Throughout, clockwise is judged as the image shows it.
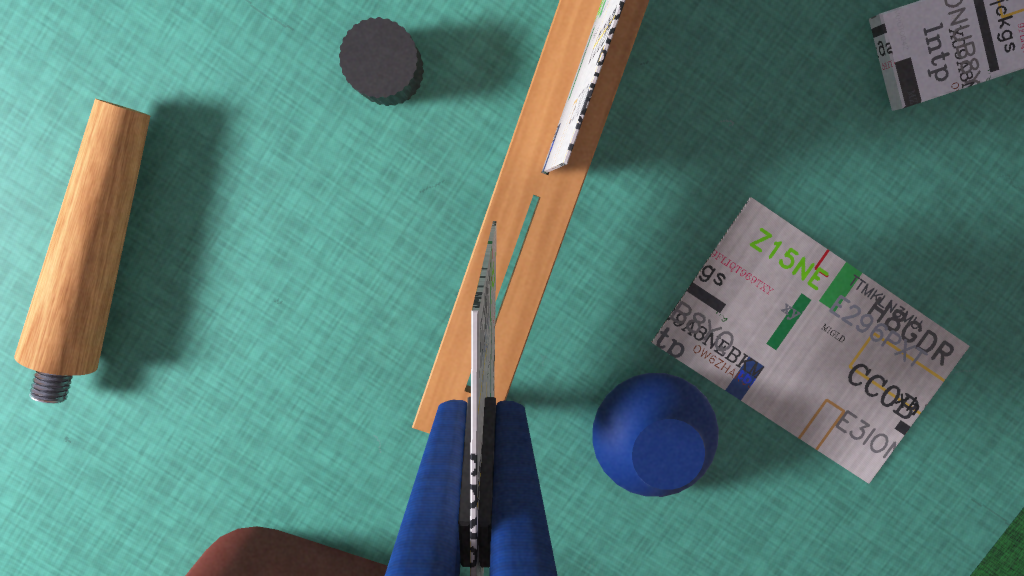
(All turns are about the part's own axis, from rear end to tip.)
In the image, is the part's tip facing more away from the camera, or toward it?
away
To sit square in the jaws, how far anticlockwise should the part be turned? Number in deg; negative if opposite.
0
